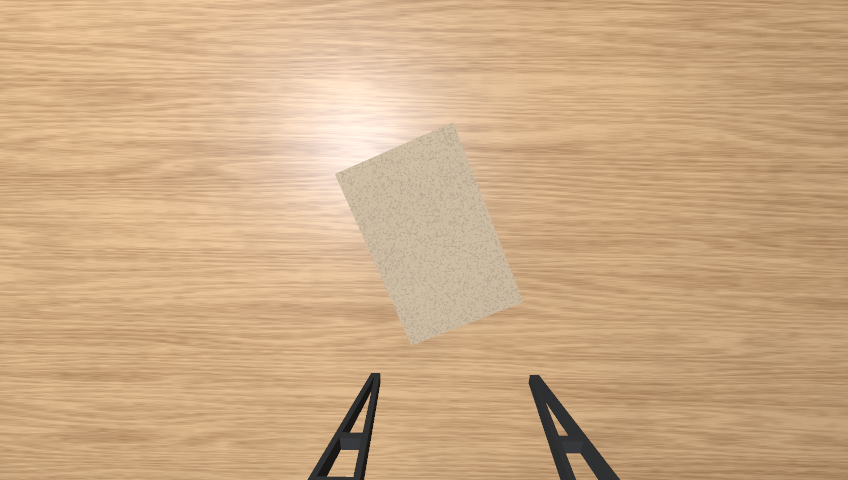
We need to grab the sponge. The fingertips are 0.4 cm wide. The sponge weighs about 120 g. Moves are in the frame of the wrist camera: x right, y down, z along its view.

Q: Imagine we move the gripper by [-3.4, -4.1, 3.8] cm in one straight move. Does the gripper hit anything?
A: Yes.

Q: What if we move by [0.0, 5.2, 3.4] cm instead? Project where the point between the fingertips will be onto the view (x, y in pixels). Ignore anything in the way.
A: [448, 454]

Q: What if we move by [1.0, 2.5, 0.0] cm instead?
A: [480, 440]
